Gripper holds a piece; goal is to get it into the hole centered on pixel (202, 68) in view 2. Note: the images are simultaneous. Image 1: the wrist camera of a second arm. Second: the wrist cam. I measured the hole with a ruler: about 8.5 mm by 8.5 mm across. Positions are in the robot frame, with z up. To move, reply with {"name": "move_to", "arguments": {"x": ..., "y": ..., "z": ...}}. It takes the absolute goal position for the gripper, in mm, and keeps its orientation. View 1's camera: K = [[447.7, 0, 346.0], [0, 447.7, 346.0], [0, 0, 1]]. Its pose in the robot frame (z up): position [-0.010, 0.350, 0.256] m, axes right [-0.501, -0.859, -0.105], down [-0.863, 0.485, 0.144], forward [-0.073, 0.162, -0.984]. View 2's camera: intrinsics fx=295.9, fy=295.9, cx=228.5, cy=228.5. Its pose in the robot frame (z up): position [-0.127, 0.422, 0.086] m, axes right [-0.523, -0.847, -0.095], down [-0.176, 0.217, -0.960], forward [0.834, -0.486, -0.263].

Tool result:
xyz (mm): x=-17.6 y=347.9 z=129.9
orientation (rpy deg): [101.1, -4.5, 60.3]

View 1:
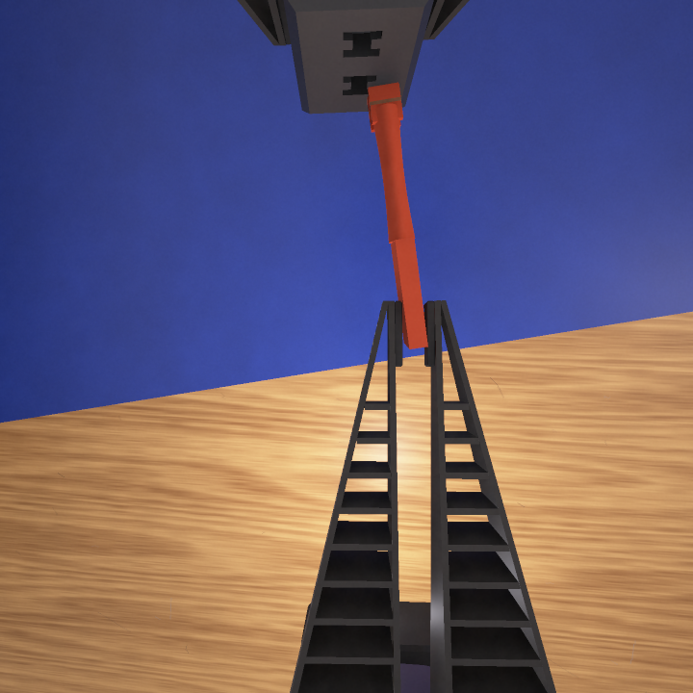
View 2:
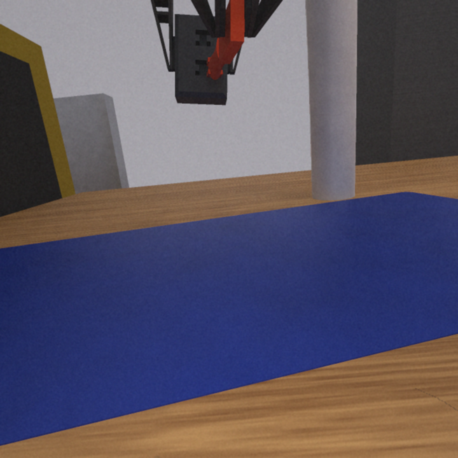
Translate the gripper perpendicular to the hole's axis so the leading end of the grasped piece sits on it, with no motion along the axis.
{"name": "move_to", "arguments": {"x": -14.7, "y": 353.1, "z": 131.7}}

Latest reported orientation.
[101.1, -4.5, 60.3]
